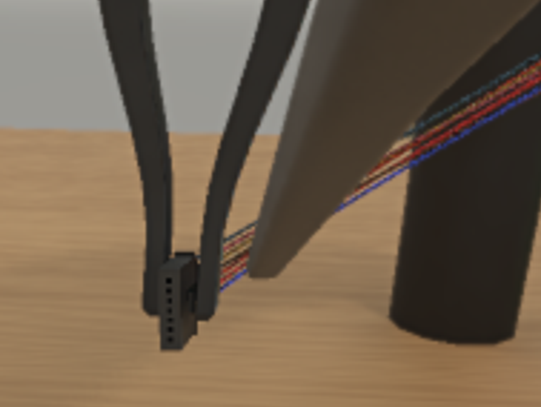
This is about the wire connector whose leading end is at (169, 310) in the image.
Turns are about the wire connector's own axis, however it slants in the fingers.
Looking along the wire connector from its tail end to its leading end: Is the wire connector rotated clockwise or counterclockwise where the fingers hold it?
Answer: Clockwise
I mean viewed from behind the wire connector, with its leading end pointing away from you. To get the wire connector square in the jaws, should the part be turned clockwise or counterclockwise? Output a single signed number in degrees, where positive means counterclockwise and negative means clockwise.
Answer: 5
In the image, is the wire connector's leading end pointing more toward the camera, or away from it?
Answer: Toward
